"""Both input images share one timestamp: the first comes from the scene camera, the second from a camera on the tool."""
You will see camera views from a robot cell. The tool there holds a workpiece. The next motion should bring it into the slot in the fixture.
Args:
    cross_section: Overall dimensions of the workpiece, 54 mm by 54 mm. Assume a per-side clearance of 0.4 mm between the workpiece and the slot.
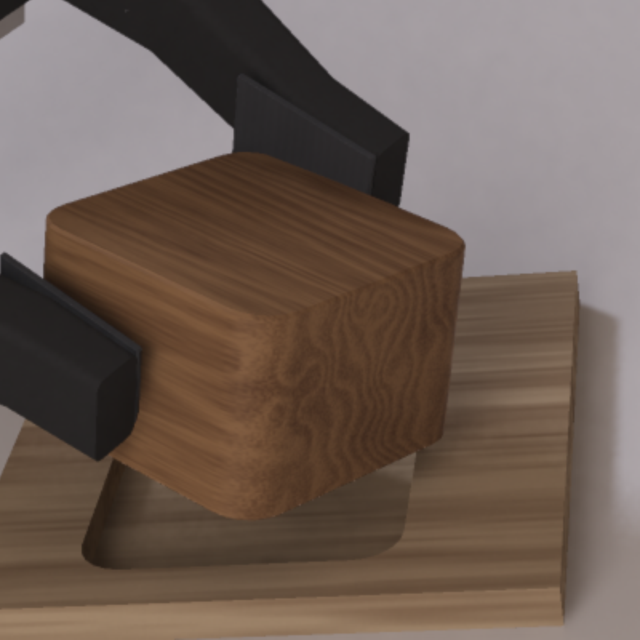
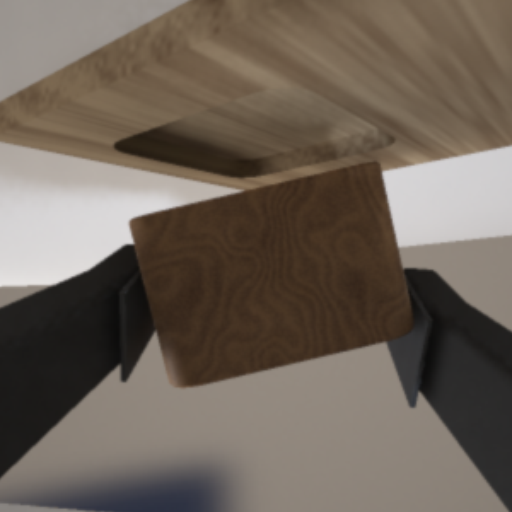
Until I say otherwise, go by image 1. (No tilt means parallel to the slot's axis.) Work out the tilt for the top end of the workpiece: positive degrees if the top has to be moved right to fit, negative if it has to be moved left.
-12°
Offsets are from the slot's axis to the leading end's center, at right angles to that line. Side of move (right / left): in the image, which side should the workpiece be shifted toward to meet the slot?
Right
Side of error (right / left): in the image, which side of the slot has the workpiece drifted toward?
Left
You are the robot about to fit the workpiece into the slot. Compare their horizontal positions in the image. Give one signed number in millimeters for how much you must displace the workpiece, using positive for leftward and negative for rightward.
-1.2 mm
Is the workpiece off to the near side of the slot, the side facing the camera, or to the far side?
near
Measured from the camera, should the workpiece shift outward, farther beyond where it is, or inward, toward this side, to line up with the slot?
Outward
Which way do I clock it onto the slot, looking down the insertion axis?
Counterclockwise
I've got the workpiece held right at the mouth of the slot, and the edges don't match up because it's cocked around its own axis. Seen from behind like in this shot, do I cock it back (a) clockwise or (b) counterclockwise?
b
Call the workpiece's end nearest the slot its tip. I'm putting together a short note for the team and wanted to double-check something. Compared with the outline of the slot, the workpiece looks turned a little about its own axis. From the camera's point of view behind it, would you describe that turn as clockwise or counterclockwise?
Clockwise
